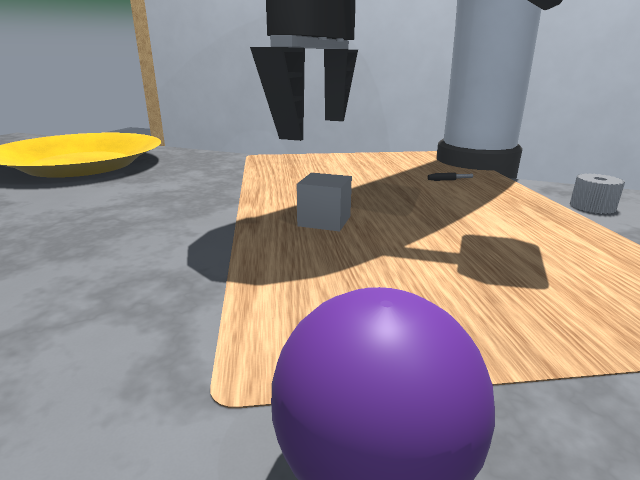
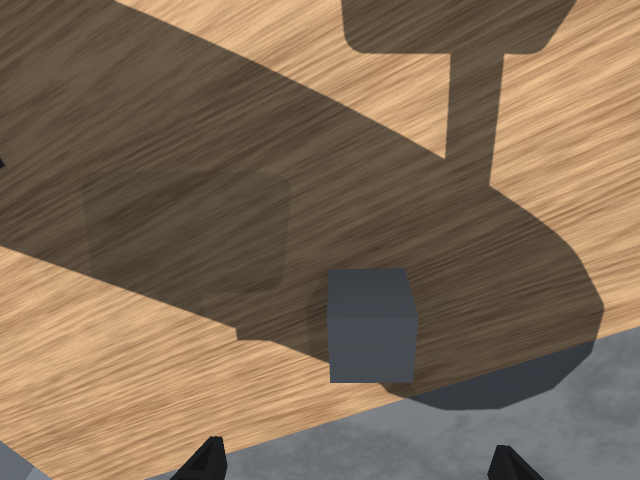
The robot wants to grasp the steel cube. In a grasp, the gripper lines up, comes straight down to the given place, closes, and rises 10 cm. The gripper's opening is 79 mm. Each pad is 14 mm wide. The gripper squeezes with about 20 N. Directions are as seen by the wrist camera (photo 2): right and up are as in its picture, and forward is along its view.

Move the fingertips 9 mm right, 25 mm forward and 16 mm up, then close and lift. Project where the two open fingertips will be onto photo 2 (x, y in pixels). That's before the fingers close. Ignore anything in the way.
[266, 371] and [486, 377]

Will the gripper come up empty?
Yes

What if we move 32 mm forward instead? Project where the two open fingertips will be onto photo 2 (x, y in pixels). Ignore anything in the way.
[244, 408] and [455, 414]

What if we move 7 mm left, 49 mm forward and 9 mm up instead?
[236, 370] and [425, 375]

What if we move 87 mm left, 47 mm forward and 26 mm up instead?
[41, 330] and [230, 335]
